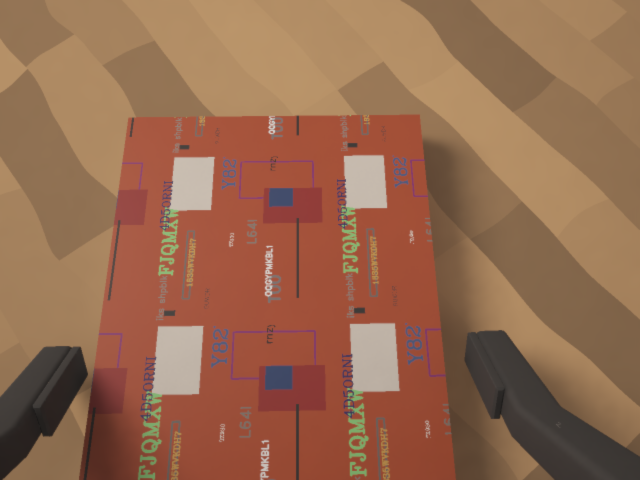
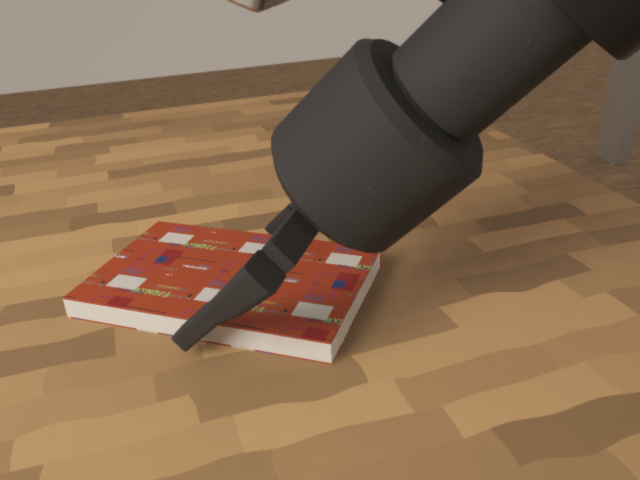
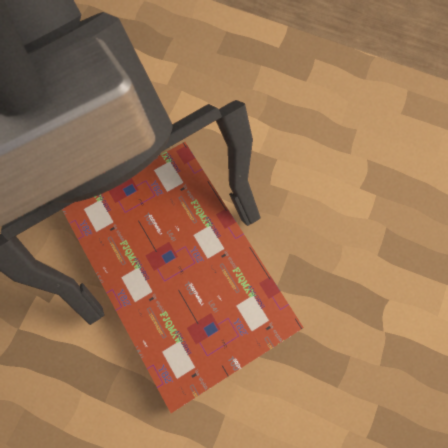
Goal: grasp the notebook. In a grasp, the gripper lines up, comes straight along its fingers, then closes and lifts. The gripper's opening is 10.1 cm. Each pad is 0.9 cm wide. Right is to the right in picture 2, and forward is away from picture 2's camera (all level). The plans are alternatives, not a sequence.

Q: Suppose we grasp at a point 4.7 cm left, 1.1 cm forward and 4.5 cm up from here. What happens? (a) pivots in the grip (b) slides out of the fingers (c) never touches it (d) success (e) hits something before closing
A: c

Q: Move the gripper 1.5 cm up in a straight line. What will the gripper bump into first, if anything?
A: Nothing

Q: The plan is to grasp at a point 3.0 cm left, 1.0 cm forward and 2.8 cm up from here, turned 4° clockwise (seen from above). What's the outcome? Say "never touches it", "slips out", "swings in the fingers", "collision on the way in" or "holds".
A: never touches it

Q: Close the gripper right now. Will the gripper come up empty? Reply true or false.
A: false

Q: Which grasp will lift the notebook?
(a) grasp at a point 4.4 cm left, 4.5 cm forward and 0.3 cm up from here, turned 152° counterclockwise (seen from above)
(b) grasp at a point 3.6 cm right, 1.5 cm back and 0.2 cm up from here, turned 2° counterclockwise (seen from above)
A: (b)

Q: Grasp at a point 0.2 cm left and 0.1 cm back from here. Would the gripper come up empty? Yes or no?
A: No

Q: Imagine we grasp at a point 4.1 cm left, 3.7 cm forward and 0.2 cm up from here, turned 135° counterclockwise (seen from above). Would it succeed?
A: No

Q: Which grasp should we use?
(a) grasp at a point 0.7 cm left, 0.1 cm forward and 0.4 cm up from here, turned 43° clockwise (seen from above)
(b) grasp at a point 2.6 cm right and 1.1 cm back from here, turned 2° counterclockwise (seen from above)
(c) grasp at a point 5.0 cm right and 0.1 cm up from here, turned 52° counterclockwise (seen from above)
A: (b)

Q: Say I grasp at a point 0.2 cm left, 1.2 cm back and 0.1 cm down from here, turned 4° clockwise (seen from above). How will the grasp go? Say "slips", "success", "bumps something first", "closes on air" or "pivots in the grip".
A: bumps something first

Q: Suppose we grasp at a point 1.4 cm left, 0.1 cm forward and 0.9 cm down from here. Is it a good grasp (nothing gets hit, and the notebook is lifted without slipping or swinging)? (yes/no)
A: no
